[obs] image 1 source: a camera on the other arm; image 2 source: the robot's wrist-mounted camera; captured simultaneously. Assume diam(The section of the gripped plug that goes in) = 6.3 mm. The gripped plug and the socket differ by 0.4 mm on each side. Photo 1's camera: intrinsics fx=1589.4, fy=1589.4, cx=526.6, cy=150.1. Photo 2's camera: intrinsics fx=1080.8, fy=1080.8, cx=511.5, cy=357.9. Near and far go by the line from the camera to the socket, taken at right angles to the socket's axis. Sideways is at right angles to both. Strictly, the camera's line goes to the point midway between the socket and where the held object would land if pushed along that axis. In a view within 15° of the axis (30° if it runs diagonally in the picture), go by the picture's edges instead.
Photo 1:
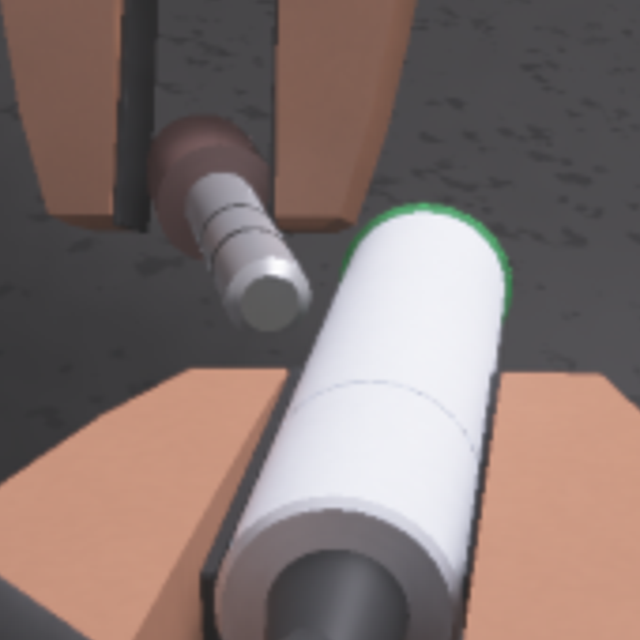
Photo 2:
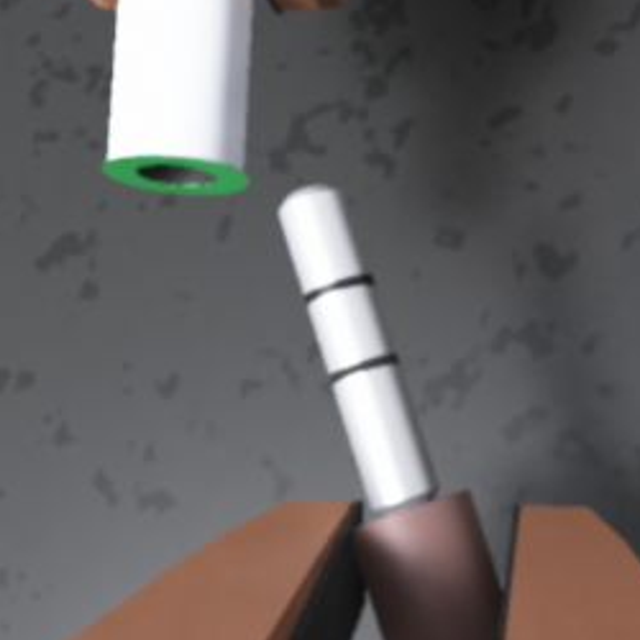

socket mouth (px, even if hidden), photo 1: [425, 286]
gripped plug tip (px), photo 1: [270, 303]
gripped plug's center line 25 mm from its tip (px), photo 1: [226, 217]
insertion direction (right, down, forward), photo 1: [-0.03, 0.25, -0.97]
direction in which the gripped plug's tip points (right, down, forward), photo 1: [0.31, 0.22, -0.93]
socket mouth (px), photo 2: [176, 175]
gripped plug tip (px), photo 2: [309, 194]
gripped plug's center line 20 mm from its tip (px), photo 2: [375, 401]
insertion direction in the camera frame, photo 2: [0.02, -0.99, 0.12]
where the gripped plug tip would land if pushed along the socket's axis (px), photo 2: [310, 182]
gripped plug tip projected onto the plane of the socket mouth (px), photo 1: [267, 308]
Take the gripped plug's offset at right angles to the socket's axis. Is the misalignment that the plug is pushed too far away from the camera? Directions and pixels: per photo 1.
Yes
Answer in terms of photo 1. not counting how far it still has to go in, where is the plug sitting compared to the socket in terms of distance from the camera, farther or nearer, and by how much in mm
farther, 6 mm
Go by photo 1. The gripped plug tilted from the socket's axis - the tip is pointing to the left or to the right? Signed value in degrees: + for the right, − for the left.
17
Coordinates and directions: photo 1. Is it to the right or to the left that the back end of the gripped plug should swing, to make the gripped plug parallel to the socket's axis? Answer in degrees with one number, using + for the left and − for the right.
-17
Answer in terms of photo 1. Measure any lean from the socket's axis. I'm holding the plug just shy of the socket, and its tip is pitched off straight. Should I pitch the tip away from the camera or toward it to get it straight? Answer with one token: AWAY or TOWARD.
AWAY
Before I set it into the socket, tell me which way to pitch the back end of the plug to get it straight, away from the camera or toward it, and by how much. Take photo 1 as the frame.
Toward the camera by 9°
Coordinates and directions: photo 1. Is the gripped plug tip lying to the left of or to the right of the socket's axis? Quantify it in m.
0.010 m left
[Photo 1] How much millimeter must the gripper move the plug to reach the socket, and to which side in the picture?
10 mm to the right
